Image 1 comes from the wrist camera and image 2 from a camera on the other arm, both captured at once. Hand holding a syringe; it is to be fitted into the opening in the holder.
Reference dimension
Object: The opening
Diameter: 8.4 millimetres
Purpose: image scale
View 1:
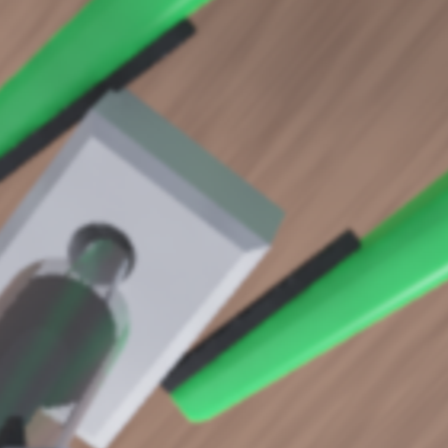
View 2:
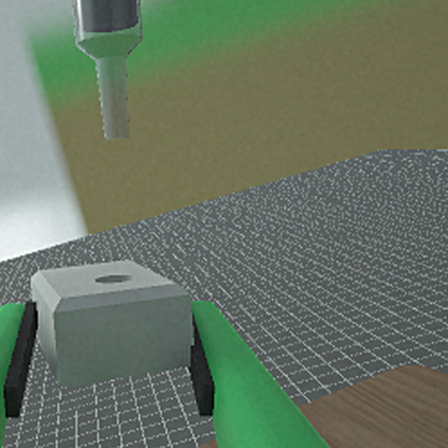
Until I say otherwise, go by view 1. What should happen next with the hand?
Shift the syringe 8.2 mm left and 9.0 mm down in the image. Then slide it straight in.

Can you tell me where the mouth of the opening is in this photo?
(101,254)

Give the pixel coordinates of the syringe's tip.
(106,260)

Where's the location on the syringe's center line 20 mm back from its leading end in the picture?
(58,328)

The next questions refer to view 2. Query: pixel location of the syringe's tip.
(117,138)

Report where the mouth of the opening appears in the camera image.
(114,278)

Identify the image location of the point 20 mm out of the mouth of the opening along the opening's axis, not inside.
(107,183)

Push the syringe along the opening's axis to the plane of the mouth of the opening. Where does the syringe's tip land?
(128,290)

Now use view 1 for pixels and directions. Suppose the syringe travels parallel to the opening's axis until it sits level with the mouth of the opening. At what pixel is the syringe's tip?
(161,183)
